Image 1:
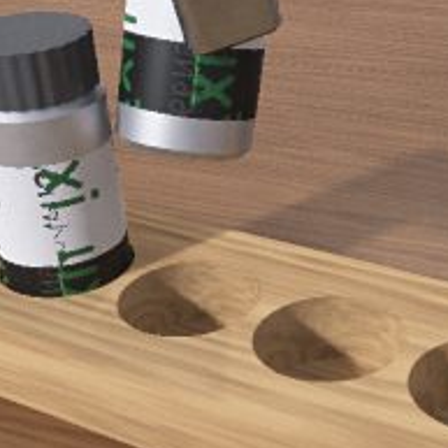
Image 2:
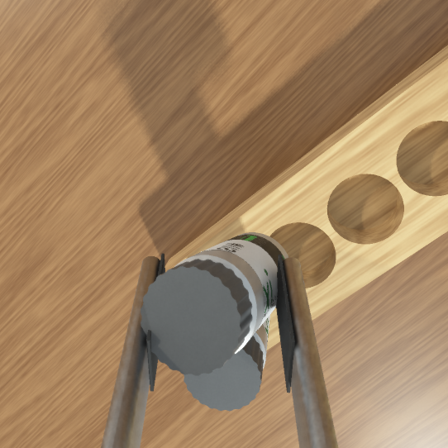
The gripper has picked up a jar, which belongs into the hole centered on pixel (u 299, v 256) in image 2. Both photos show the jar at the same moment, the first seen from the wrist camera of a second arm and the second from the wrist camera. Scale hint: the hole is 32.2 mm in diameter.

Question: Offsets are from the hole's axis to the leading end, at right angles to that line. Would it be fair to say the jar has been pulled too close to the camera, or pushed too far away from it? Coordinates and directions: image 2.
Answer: pulled

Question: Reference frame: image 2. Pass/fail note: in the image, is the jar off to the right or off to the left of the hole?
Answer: Off to the left

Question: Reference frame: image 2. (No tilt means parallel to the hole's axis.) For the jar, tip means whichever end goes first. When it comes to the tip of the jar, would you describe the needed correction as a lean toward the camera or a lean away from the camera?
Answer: Toward

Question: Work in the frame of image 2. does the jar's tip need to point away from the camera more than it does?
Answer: no

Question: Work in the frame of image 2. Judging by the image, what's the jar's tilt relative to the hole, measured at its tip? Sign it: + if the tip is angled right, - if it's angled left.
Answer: 11°
